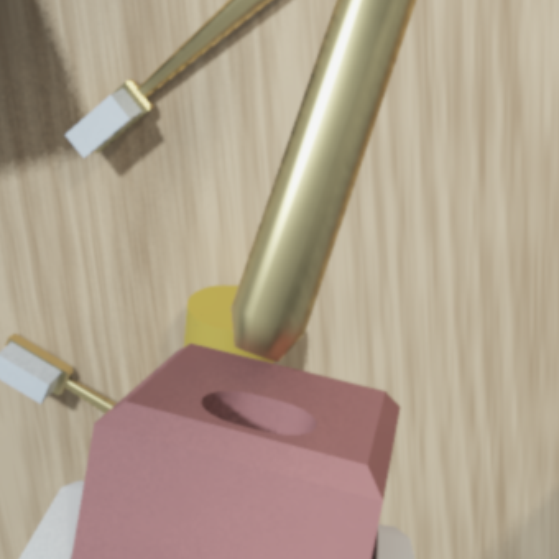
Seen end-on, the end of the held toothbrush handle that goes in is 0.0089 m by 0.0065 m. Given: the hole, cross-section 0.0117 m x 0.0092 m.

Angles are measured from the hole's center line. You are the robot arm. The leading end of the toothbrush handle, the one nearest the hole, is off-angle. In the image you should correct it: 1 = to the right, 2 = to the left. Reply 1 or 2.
1
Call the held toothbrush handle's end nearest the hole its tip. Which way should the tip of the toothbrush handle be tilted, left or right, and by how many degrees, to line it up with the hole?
Right, 7.9 degrees
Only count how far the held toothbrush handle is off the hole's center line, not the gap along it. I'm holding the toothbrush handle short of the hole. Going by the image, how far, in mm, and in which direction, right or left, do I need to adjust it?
1.4 mm, right
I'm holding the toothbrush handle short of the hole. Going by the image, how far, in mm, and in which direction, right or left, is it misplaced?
1.4 mm, left
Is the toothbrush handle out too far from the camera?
Yes
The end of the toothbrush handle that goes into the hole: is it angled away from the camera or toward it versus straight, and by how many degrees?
Toward the camera, 12.7°
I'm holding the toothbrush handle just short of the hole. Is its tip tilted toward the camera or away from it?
Toward the camera.
